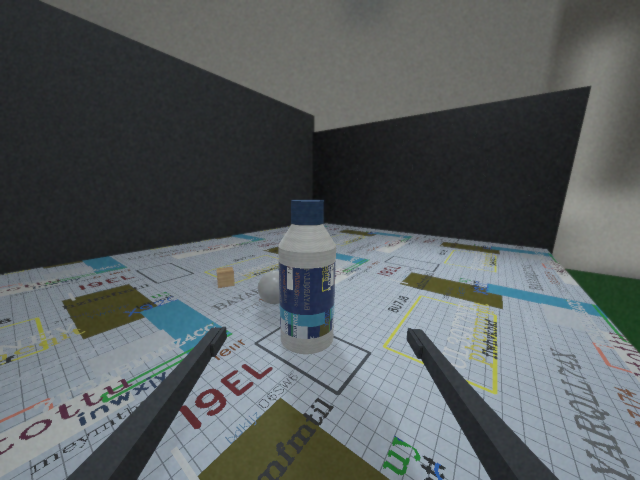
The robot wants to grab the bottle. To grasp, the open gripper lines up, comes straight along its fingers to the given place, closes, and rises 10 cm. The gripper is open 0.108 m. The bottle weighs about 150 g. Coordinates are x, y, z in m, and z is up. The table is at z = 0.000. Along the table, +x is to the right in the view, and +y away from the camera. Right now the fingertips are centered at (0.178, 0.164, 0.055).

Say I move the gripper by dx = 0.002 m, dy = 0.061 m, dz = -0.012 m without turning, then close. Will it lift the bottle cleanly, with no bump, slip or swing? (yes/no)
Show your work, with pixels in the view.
Open fingertips: (257, 302) and (382, 303)
Their height above the table: 0.043 m
Way in: clear.
The fingers overlap it by 0.010 m from their tips.
They only catch its edge, so the first finger pushes it aside.
Answer: no
